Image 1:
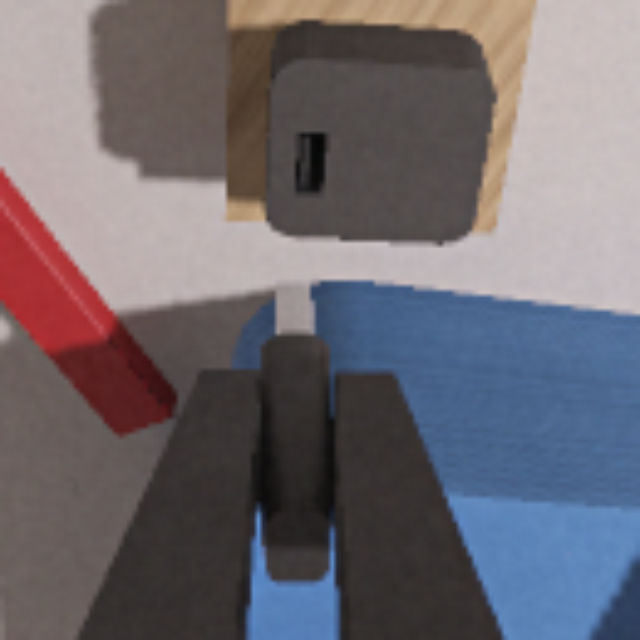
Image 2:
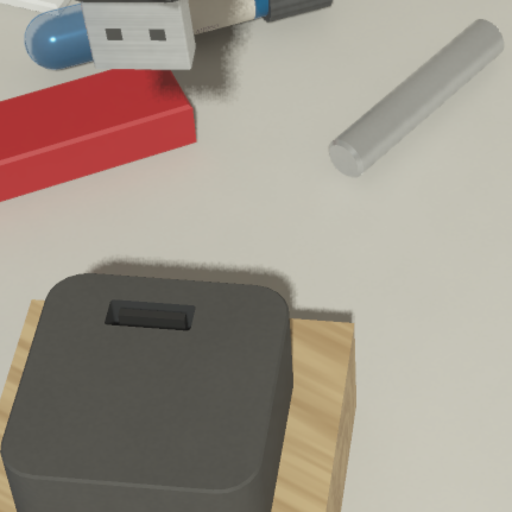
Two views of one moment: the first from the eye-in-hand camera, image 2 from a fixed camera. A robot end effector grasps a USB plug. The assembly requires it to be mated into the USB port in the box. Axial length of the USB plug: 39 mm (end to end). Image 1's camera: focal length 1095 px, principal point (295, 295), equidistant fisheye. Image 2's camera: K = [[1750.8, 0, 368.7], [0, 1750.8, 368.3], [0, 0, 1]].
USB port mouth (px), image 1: (310, 164)
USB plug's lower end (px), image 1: (292, 315)
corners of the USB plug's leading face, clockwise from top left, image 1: (276, 280), (310, 280), (308, 347), (276, 347)
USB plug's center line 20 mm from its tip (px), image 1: (295, 425)
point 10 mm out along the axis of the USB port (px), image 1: (310, 196)
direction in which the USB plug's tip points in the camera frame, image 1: [-0.02, -0.65, 0.76]
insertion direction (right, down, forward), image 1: [0.01, -0.62, 0.78]
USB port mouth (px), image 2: (150, 315)
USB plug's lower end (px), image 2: (145, 58)
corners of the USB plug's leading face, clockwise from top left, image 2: (100, 45), (196, 46), (191, 71), (94, 70)
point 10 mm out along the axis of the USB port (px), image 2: (142, 266)
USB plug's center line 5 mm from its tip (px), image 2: (139, 26)
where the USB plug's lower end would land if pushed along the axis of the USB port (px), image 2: (179, 303)
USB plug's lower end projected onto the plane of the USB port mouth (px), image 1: (296, 144)

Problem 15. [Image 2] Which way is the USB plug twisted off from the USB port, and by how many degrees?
Counterclockwise, 2°

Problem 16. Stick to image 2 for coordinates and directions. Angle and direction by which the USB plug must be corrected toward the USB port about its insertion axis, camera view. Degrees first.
2° clockwise

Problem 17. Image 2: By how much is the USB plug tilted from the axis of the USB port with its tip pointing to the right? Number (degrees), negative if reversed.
2

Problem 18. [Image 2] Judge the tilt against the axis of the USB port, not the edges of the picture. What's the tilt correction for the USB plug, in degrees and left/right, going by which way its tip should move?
2° left

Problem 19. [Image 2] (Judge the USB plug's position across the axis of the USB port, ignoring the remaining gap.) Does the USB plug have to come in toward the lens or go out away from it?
in

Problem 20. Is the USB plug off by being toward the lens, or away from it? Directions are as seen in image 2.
Away from the lens, 1.4 mm.

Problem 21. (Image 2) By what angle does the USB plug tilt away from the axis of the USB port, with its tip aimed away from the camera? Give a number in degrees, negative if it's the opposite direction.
1
